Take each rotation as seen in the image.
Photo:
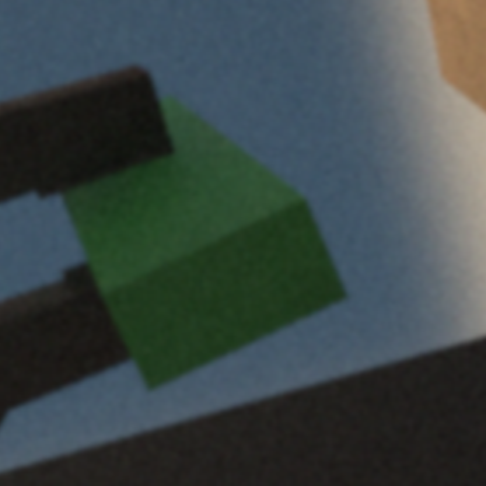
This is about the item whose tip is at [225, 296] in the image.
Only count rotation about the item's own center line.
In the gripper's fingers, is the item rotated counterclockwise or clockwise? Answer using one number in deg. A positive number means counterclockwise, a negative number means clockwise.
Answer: +6.9
